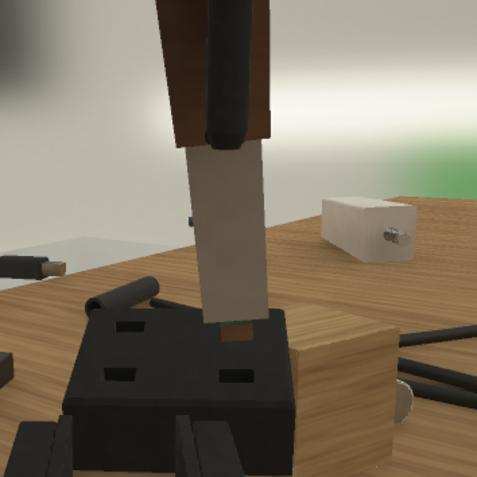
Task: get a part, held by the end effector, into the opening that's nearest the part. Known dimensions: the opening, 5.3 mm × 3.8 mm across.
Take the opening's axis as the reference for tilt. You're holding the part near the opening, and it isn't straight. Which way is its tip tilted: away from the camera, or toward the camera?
away

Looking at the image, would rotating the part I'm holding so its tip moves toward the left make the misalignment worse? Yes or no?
No

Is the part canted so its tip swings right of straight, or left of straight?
Right
